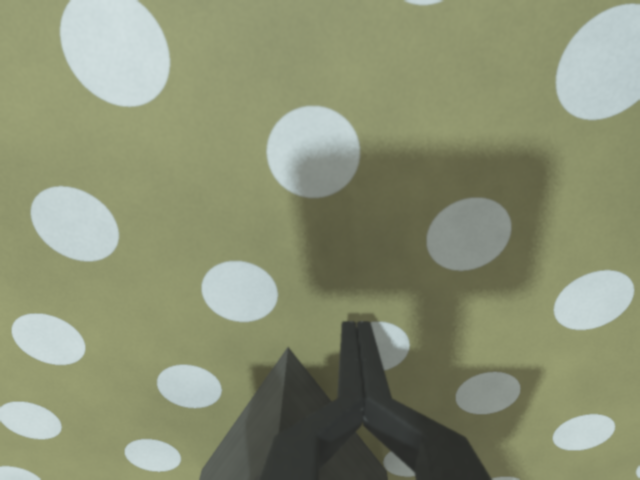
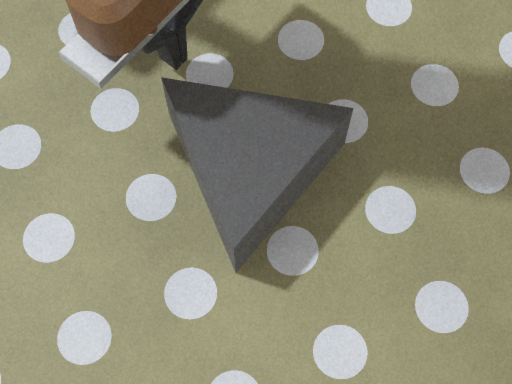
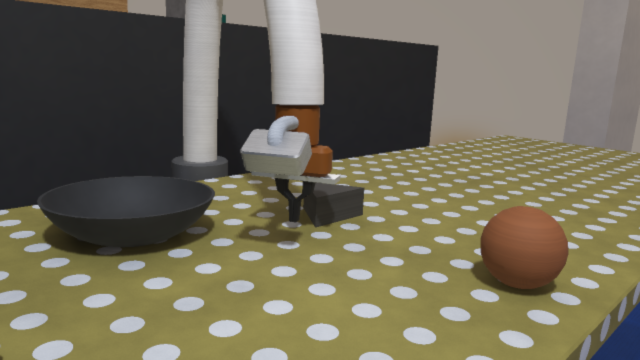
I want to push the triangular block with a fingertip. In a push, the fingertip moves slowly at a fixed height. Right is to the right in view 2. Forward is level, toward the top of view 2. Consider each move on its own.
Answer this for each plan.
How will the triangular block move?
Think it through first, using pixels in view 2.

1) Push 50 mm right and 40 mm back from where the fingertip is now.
Center of mass: (249, 159)
Path: (173, 57) to (283, 137)
Looking along the push, its line passes 20 mm left of the center of mass.
Pushing on the left turns it clockwise.
Answer: It slides, and turns clockwise by about 15° (seen from above).

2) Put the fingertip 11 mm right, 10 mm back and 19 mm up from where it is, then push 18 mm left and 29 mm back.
Center of mass: (249, 159)
Path: (194, 54) to (149, 113)
Looking along the push, its line passes 44 mm right of the center of mass.
Pushing on the right turns it counterclockwise.
Answer: It slides, and turns counterclockwise by about 25° (seen from above).

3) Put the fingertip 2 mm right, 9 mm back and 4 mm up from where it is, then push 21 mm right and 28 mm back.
Center of mass: (249, 159)
Path: (176, 69) to (222, 126)
Looking along the push, its line passes 1 mm left of the center of mass.
The fingertip meets that side 47° from head-on, so it slides along it, and the force ends up right of the center of mass.
That turns it counterclockwise.
Answer: It slides, and turns counterclockwise by about 15° (seen from above).

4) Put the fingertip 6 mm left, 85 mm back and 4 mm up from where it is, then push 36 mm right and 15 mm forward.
Center of mass: (249, 159)
Path: (151, 230) to (237, 197)
Looking along the push, its line passes 13 mm right of the center of mass.
Pushing on the right turns it counterclockwise.
Answer: It slides, and turns counterclockwise by about 20° (seen from above).

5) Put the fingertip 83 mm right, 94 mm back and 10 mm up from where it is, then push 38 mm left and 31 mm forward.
Center of mass: (249, 159)
Path: (367, 247) to (272, 177)
Looking along the push, its line passes 1 mm left of the center of mass.
That leaves almost no lever to turn it.
Answer: It slides along with almost no turn.
